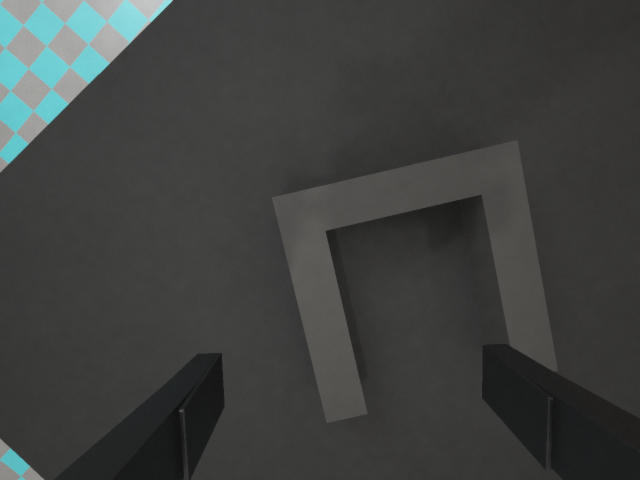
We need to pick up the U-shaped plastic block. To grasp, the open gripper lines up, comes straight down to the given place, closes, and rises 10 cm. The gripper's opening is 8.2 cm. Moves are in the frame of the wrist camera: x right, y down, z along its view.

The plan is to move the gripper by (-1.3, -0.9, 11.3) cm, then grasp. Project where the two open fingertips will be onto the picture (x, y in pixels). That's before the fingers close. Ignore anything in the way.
(253, 294) and (379, 290)

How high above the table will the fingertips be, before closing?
1.0 cm

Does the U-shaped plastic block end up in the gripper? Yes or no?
Yes

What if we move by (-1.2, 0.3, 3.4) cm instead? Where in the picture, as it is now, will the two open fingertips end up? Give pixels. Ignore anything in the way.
(218, 354) and (415, 347)

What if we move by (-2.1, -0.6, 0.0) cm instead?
(157, 360) and (416, 352)
